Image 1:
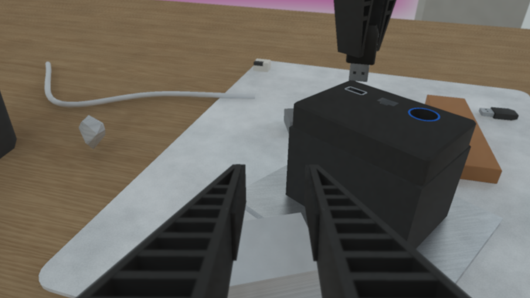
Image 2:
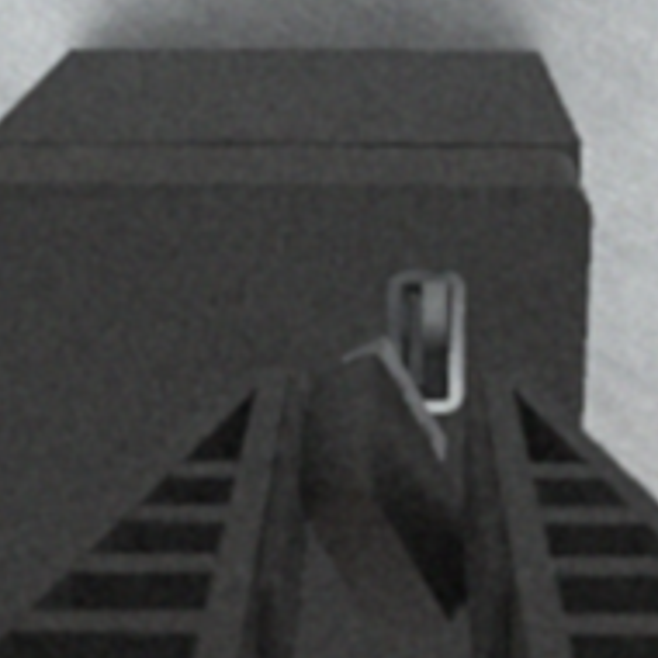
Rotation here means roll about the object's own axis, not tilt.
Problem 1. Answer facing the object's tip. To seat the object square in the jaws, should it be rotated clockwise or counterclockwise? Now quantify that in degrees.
counterclockwise, 29°
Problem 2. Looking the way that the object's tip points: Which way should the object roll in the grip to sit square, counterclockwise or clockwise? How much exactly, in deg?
clockwise, 29°
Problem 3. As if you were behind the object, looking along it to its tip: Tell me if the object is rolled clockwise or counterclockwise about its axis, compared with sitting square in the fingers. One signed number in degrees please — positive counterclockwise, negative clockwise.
29
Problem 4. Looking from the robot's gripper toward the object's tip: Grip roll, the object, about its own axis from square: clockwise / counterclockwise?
counterclockwise
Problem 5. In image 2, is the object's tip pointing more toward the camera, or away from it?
away
